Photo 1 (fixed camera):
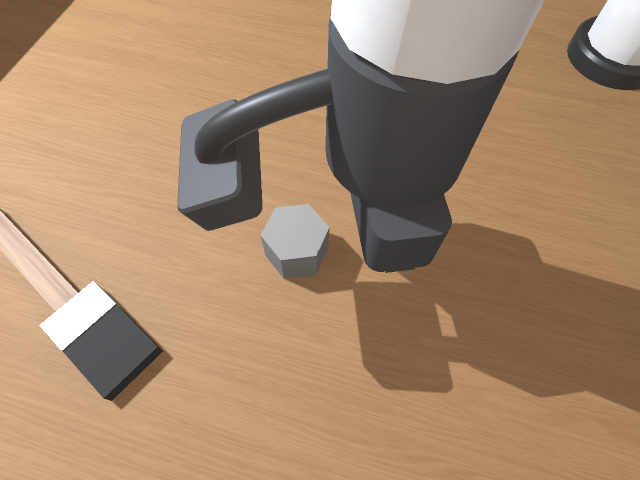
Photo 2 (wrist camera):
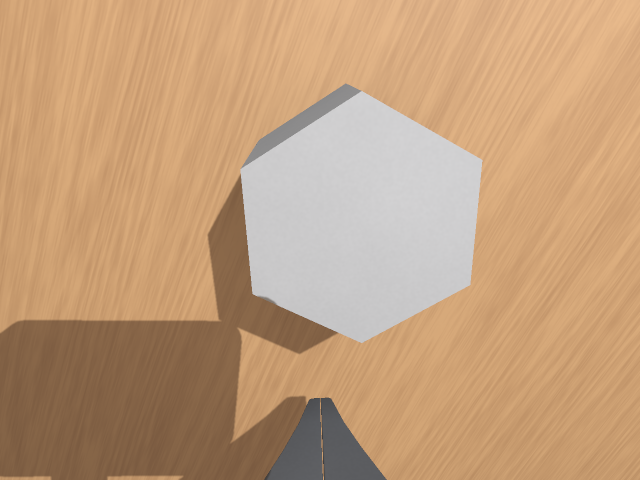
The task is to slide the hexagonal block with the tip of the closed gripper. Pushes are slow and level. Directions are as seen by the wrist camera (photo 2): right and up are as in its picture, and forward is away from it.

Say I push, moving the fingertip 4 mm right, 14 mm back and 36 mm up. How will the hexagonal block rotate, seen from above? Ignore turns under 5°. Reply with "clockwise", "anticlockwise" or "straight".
straight
